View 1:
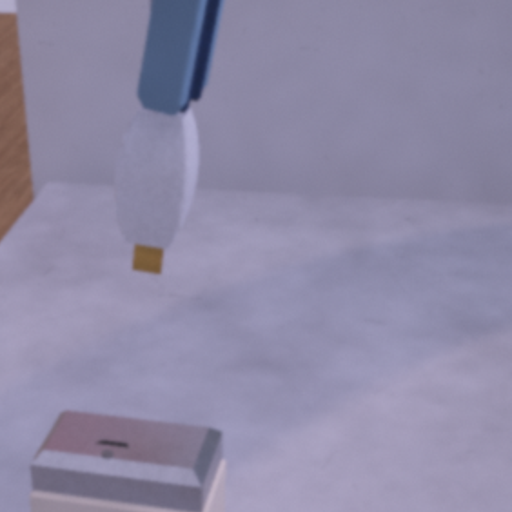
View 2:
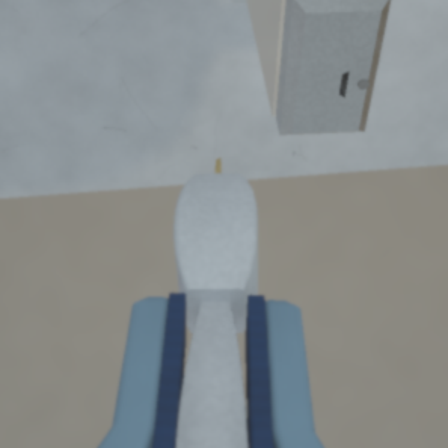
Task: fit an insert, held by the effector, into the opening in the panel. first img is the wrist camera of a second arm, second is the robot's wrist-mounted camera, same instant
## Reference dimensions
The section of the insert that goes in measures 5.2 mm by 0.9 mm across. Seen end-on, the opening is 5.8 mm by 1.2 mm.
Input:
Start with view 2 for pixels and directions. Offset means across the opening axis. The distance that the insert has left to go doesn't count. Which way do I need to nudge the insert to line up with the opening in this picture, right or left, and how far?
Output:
Right, 22.8 mm
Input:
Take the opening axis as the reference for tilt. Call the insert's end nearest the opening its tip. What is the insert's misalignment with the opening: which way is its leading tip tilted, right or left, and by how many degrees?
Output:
Right, 4 degrees
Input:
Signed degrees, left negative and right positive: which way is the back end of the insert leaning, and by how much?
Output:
-4°
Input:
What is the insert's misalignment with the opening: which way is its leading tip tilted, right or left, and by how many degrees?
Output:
Right, 4 degrees
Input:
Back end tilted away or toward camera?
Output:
toward
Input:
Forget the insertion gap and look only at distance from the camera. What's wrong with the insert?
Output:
Too close to the camera.
